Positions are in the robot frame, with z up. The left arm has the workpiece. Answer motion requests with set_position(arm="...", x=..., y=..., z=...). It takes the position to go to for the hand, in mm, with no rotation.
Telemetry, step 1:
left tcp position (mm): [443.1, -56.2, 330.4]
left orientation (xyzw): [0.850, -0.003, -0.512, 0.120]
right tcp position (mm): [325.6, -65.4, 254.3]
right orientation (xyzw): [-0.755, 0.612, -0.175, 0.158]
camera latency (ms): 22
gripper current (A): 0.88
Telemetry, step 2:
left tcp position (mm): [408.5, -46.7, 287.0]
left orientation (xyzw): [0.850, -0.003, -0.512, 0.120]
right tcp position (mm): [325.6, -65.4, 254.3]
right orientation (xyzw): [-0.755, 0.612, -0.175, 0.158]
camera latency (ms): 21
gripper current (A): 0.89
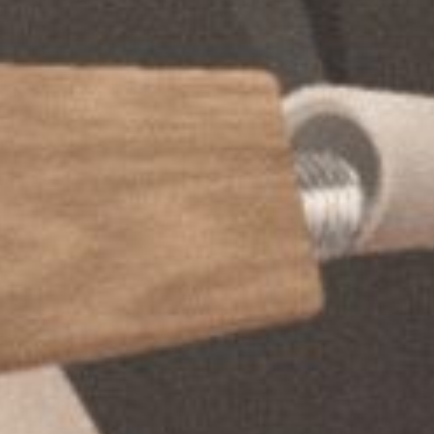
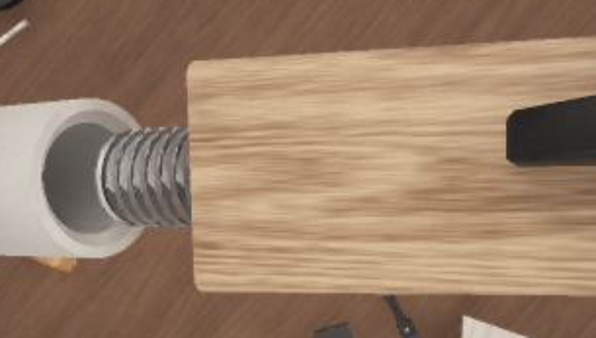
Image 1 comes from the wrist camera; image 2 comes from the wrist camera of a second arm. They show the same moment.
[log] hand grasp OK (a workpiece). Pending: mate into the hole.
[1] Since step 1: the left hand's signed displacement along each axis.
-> [-34.6, 9.5, -43.4]
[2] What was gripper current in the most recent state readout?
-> 0.89 A
